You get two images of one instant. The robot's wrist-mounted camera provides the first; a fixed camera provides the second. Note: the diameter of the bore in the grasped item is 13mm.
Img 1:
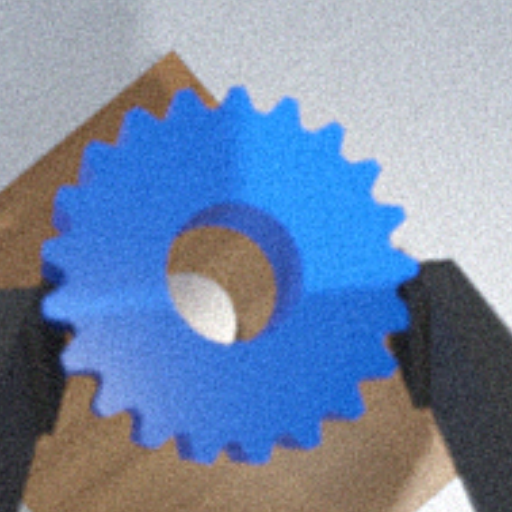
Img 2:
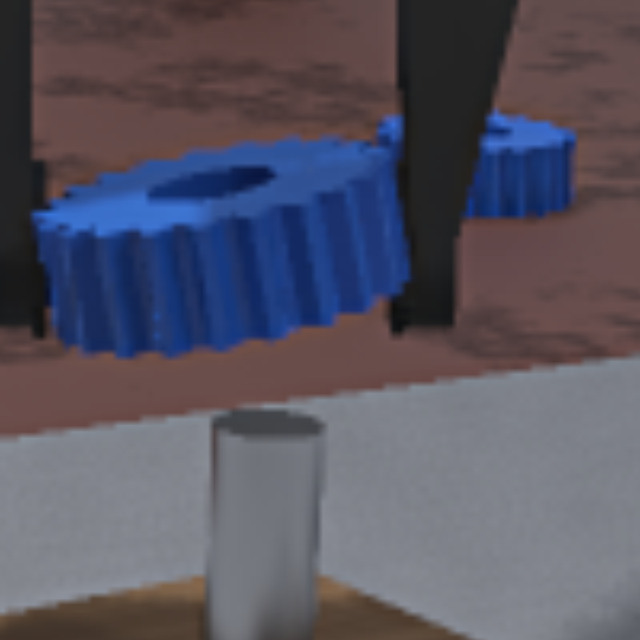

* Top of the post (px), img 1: (185, 322)
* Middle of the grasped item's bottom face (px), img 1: (214, 288)
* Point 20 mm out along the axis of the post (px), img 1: (167, 303)
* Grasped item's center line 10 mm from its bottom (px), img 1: (231, 274)
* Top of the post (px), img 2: (268, 424)
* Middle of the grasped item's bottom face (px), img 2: (232, 303)
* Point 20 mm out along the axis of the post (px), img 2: (278, 226)
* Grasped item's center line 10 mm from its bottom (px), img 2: (215, 205)
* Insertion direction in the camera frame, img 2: [-0.05, 0.98, 0.18]
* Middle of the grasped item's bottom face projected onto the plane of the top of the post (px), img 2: (226, 428)
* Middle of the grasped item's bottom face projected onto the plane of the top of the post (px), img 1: (221, 301)
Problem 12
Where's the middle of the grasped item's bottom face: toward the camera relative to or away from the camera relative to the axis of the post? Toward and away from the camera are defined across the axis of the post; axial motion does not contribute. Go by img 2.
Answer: Toward
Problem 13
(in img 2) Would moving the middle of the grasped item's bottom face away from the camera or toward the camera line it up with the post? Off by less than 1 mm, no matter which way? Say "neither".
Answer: Away
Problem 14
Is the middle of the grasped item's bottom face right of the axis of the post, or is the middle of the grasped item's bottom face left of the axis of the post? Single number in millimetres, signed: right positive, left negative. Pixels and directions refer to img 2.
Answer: -4.1
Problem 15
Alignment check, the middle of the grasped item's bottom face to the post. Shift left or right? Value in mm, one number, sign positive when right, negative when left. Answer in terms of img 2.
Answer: 4.1
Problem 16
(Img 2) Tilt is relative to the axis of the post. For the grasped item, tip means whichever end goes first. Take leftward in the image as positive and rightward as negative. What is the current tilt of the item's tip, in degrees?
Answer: -13°
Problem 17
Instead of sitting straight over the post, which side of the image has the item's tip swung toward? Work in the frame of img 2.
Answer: Right
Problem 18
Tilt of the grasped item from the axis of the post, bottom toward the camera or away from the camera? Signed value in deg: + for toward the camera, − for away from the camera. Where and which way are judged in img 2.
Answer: 0
